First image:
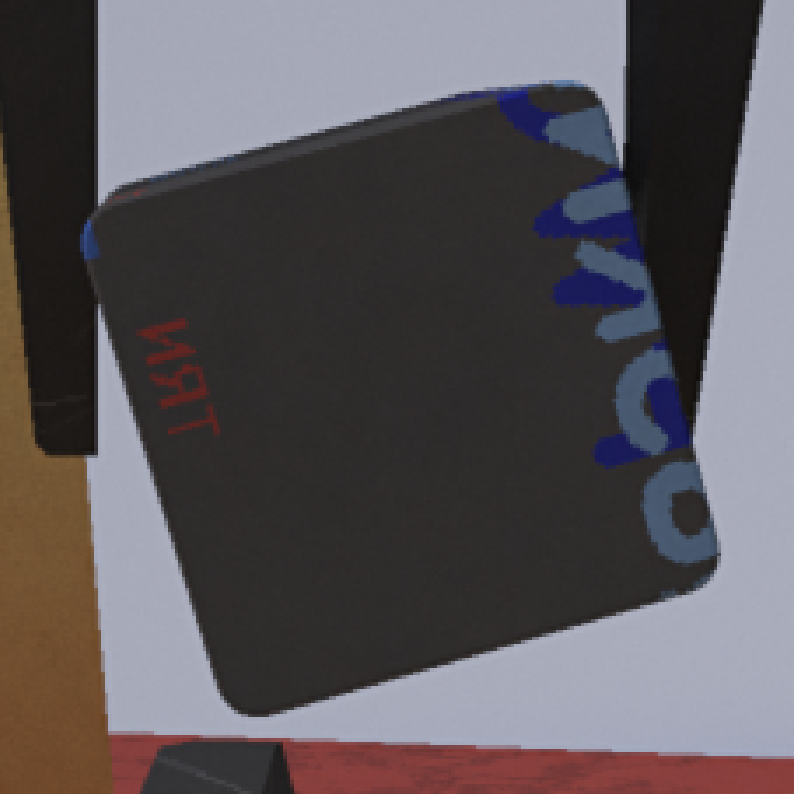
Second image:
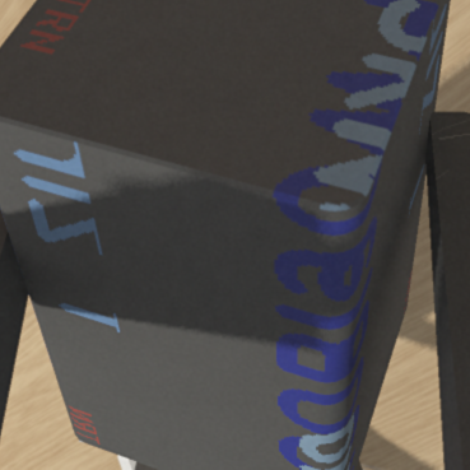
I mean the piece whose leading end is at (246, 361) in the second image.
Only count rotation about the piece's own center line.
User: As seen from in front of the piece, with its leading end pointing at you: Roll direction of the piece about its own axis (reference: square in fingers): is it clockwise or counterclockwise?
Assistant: counterclockwise

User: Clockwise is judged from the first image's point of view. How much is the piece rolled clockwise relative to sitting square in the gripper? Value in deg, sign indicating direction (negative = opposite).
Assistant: -17

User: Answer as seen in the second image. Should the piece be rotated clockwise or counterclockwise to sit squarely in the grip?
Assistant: counterclockwise
